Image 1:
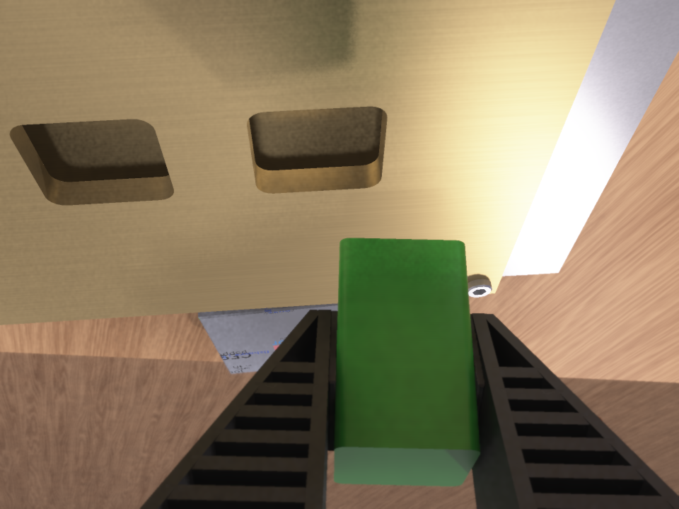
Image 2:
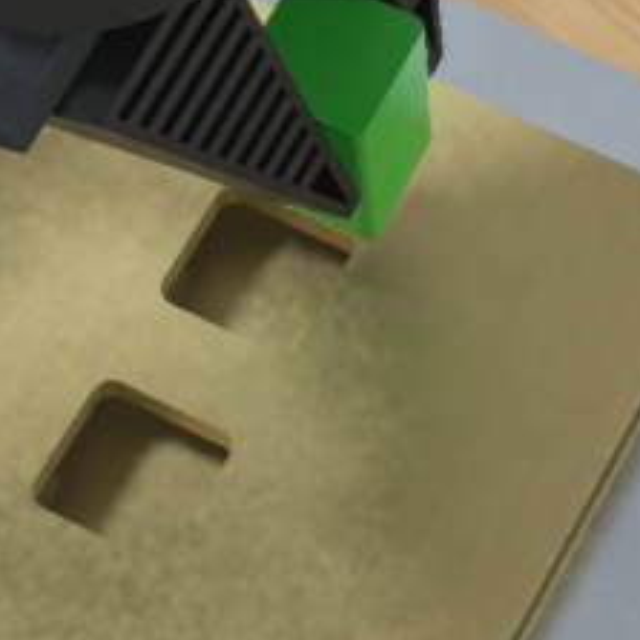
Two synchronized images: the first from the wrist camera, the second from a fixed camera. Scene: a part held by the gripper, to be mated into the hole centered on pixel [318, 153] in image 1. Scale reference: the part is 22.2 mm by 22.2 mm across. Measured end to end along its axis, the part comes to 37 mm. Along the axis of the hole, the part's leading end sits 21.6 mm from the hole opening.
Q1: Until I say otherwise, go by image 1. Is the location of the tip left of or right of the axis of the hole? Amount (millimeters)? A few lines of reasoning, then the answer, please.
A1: Tip at [398, 270], hole at [318, 153]
Gap along the axis ≈ 21.6 mm
Pushed straight in, it lands at [386, 176]
Its miss has a component of 65.2 px right
Scale that way ≈ 5.12 px/mm
Offset = 65.2 / 5.12 = 12.7 mm
=> right, 12.7 mm
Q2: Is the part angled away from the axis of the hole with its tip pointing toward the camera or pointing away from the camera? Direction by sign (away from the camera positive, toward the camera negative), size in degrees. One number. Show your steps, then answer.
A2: Tip at [398, 270]
30 mm back along its center line: [401, 426]
If it were straight, that would be at [418, 427]
The difference has a component of 1.2 px toward the camera
At about 1.74 px/mm, that's 1.2 / 1.74 = 0.7 mm
Its back end leans asin(0.7 / 30) = 1° that way, so its tip points away from the camera
=> 1
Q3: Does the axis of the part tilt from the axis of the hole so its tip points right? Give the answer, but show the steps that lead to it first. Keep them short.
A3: Tip at [398, 270]
30 mm back along its center line: [401, 426]
If it were straight, that would be at [418, 427]
The difference has a component of 17.1 px left
At about 6.0 px/mm, that's 17.1 / 6.0 = 2.8 mm
Its back end leans asin(2.8 / 30) = 5° that way, so its tip points right
=> yes
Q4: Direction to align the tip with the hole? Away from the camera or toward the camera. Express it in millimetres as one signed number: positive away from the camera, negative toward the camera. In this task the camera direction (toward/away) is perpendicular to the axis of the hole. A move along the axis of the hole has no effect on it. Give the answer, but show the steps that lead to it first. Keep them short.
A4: Image 1: tip at [398, 270], hole at [318, 153]
Image 2: tip at [343, 159], hole at [257, 267]
Let g be the gap along the axis, d the offset away from image 1's camera, and s the offset to the right in image 1
s ≈ 12.7 mm
In image 1 it looks 22.7 mm out along the axis: 0.8 g + 0.6 d - 0.03 s = 22.7
In image 2 it looks 14.4 mm across the axis (right is positive): 0.9 d + 0.43 s = 14.4
Solving: g = 21.4 mm, d = 9.9 mm
=> -9.9
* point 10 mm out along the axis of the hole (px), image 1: [321, 196]
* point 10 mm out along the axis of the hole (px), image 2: [256, 237]
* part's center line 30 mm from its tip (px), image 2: [332, 73]
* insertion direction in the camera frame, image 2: [-0.01, 0.50, 0.87]
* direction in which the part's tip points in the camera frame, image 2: [0.05, 0.43, 0.90]
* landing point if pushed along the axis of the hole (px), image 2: [342, 226]
